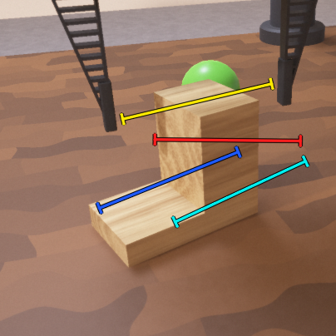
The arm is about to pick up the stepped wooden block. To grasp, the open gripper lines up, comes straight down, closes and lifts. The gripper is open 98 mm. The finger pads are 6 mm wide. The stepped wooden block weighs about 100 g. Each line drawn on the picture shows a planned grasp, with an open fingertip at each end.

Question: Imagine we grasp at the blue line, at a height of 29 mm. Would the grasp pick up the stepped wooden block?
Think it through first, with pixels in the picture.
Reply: Open fingertips: (99, 208) and (238, 151)
Way in: clear.
The fingers overlap it by 44 mm from their tips.
Width at the pads: 39 mm
Once gripped, the pads press on it head-on.
Weight: about 100 g
Center of mass: (195, 167), 10 mm horizontally from the middle of where it's gripped
The pads can hold that.
Answer: Yes.
